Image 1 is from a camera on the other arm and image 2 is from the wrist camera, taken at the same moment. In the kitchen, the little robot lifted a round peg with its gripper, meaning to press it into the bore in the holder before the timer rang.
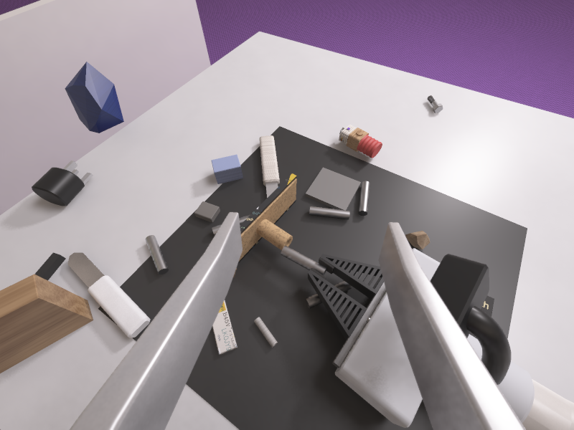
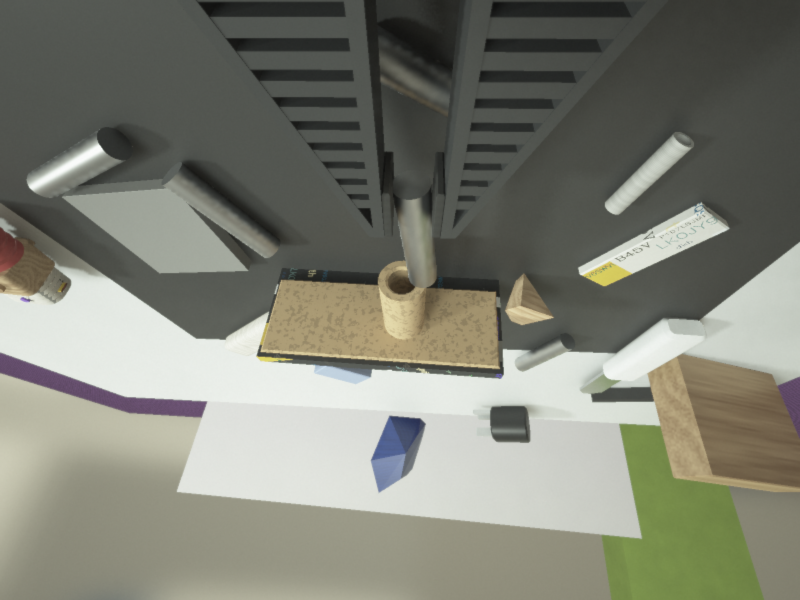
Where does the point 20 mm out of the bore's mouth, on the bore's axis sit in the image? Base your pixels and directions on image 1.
[303, 254]

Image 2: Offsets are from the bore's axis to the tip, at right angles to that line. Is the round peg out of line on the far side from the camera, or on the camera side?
On the far side from the camera, 1.6 mm.

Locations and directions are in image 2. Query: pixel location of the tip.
[422, 275]

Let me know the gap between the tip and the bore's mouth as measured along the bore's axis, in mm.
0.7 mm

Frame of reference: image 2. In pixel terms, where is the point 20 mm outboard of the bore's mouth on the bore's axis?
[400, 247]

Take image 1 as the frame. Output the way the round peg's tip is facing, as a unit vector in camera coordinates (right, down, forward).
[-0.84, -0.41, 0.34]

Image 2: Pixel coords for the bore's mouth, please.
[402, 280]

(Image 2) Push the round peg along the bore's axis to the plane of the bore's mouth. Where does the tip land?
[422, 276]

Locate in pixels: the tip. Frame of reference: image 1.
[283, 250]

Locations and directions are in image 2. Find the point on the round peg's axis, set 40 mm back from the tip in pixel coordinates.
[413, 201]

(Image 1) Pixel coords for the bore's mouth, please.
[287, 243]

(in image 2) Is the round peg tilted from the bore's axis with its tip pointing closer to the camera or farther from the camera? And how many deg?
Farther, 2.4°

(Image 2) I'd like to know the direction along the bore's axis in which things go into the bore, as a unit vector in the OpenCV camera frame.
[0.03, 0.50, 0.87]

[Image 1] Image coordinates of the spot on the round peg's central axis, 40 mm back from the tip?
[318, 269]

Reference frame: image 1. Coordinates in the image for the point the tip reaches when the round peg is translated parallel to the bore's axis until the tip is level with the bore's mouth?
[283, 249]

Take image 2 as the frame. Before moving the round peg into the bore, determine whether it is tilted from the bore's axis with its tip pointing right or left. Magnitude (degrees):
Right, 5.1°

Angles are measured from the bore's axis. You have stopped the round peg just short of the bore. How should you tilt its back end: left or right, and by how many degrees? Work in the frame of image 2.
Right, 5.1°
